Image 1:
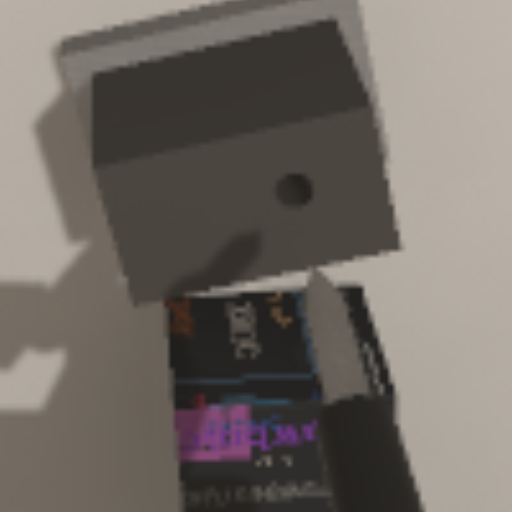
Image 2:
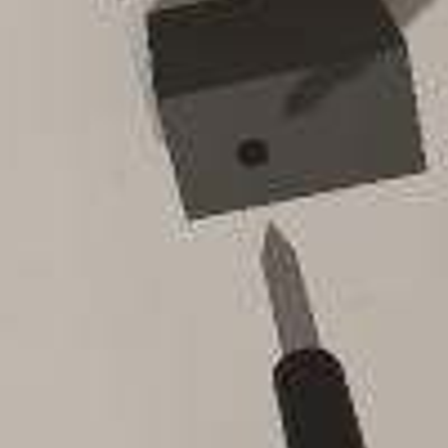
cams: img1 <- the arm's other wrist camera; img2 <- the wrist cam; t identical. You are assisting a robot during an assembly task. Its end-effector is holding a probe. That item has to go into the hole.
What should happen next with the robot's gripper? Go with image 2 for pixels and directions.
It's lined up and straight, so push it straight in.
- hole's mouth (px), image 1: (294, 190)
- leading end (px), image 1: (314, 267)
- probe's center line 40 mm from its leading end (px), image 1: (369, 479)
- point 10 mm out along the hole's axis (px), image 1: (303, 226)
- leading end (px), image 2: (270, 223)
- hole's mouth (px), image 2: (253, 153)
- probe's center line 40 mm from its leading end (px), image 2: (319, 422)
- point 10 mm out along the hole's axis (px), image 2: (261, 187)
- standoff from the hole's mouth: 19.8 mm
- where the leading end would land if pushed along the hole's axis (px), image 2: (253, 152)
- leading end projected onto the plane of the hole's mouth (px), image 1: (293, 192)
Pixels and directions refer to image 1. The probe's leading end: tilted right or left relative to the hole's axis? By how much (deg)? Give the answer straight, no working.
0 deg
